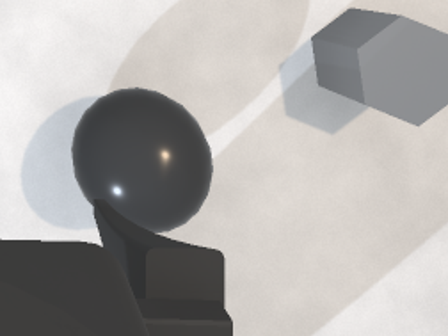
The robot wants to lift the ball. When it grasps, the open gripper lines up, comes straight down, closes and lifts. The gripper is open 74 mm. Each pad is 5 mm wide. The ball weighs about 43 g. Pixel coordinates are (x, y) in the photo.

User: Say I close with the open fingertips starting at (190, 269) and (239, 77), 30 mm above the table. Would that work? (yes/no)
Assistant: no
